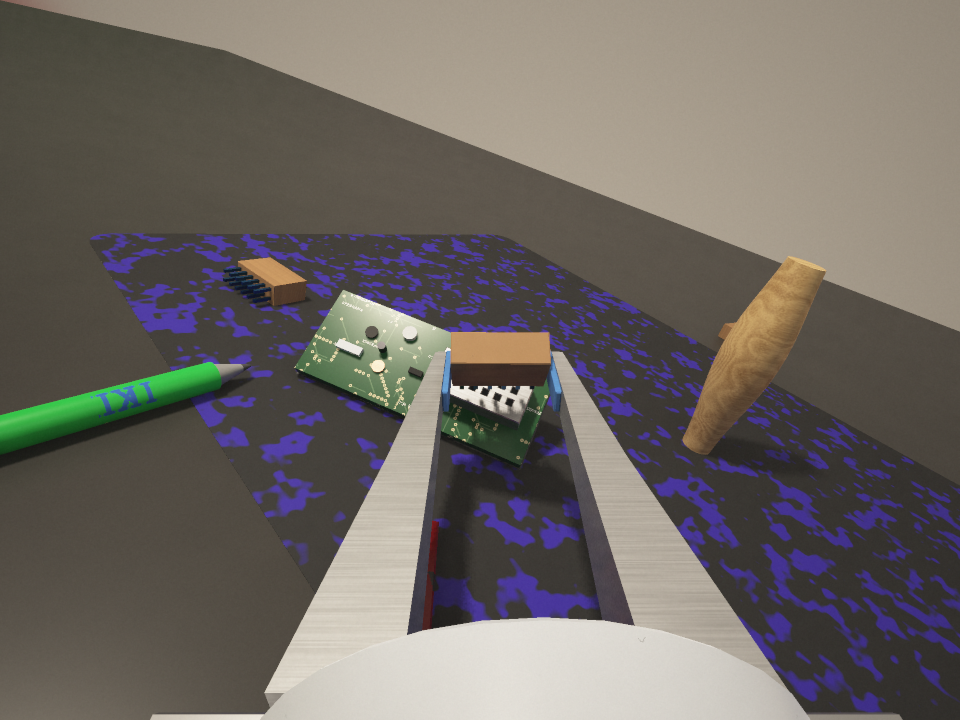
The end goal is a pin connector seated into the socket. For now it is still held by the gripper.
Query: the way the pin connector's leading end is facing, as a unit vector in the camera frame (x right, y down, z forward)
[-0.01, 0.40, 0.92]
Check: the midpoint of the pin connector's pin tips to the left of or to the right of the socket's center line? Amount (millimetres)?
right, 5 mm
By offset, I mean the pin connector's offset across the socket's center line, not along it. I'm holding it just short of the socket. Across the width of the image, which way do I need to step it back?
To the left.
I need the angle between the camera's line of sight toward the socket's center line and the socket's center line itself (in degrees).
21 deg
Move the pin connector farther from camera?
Yes
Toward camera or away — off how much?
2 mm toward the camera.
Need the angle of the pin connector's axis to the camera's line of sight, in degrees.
22 deg
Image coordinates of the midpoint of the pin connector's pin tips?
(496, 381)
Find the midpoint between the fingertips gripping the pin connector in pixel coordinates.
(498, 359)
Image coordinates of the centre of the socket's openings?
(481, 383)
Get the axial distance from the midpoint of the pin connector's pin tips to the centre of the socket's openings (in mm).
9 mm
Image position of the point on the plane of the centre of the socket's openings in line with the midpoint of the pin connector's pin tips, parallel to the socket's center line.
(495, 389)
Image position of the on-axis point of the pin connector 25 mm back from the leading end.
(500, 352)
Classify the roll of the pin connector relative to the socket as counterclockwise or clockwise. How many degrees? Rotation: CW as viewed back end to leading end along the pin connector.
counterclockwise, 24 deg
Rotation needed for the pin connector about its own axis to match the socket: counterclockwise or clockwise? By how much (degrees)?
clockwise, 24 deg
